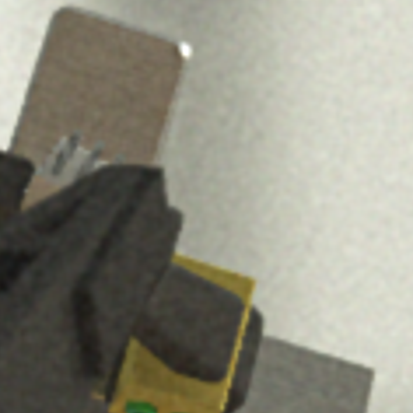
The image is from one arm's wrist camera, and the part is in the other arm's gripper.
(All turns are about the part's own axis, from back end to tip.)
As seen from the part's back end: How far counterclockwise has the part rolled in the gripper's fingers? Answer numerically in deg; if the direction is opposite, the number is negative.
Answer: 12

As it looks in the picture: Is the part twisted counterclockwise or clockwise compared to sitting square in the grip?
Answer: Clockwise

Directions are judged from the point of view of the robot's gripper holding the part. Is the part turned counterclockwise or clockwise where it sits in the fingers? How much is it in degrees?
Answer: 12° counterclockwise

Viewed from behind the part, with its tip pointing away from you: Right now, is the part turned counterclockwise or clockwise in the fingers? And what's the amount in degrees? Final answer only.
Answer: 12° counterclockwise
